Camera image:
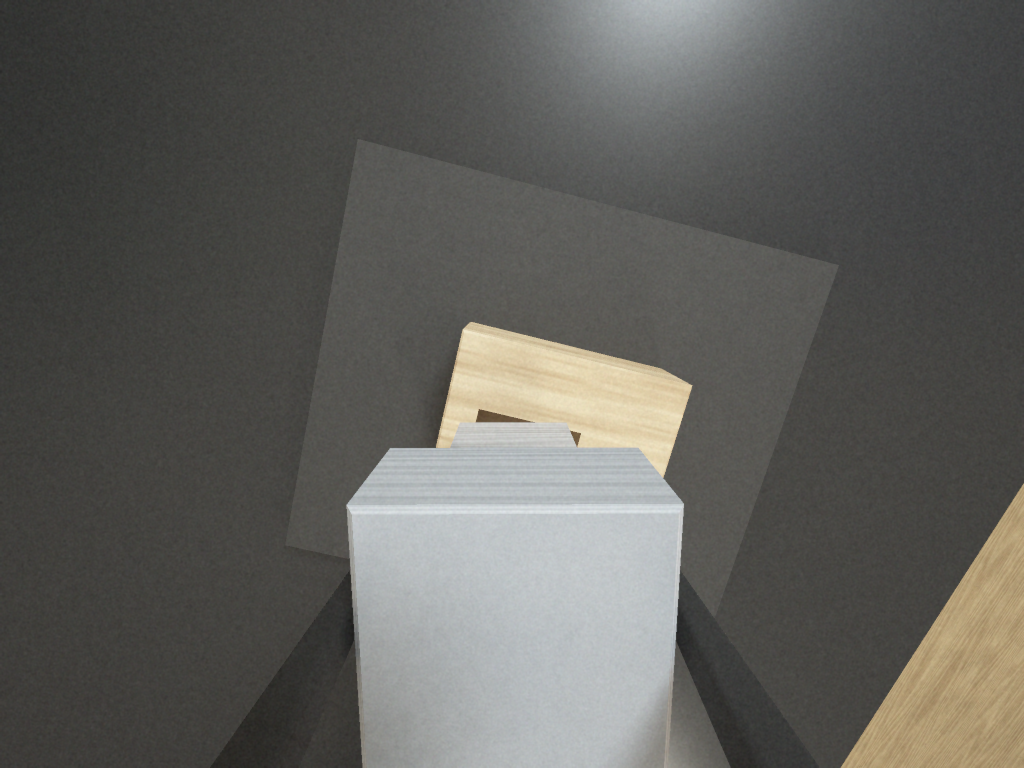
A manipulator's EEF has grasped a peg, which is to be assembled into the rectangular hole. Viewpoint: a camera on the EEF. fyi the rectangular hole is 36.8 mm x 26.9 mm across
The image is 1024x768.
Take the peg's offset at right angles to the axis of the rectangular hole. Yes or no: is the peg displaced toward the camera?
Yes
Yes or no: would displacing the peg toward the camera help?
No
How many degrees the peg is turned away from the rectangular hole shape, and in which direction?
13.9° counterclockwise
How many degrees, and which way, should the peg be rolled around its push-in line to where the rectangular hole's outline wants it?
13.9° clockwise.
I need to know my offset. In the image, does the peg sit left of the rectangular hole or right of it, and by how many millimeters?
Left of it, 2.7 mm
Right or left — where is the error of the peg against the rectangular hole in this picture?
Left
